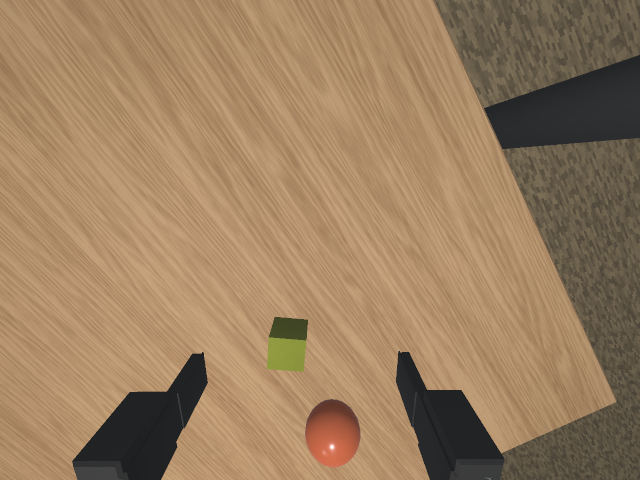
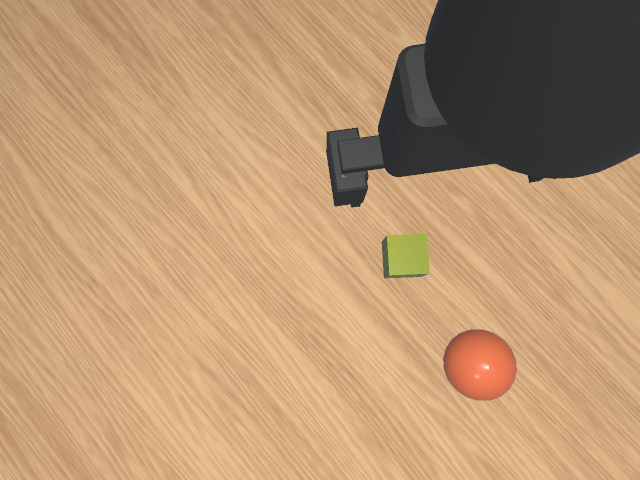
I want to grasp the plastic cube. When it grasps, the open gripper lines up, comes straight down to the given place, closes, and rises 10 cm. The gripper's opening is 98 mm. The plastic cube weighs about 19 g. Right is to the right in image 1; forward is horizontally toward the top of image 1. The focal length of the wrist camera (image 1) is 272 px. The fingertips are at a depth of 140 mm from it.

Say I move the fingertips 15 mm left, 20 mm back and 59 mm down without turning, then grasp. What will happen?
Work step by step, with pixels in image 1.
Open fingertips: (221, 332) and (353, 331)
Their height above the table: 21 mm
Way in: clear.
The fingers overlap it by 6 mm from their tips.
Width at the pads: 27 mm
Once gripped, the pads press on it head-on.
Weight: about 19 g
Center of mass: (288, 343), 11 mm horizontally from the middle of where it's gripped
The pads can hold that.
Answer: It's held firmly, and lifts cleanly.

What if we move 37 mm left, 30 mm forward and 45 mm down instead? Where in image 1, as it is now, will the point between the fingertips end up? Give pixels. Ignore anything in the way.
(247, 277)

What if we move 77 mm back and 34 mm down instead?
(306, 424)

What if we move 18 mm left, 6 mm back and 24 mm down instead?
(275, 346)
